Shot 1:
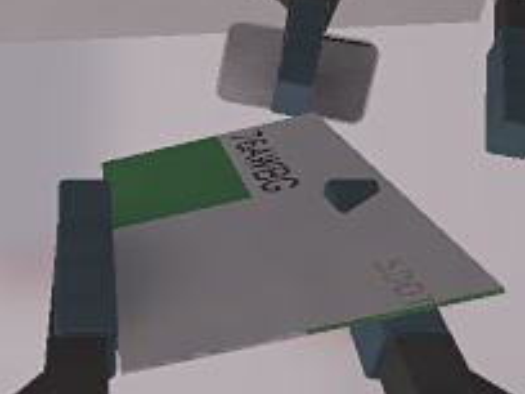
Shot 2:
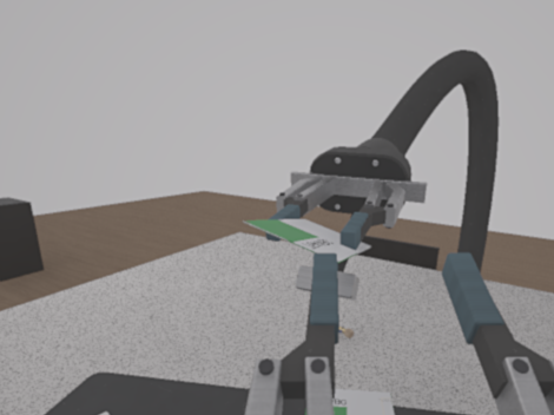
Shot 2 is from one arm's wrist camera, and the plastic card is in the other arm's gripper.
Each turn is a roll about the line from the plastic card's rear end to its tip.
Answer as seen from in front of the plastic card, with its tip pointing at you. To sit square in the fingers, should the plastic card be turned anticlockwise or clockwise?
anticlockwise

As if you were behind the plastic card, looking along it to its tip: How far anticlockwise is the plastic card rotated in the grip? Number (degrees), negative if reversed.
14
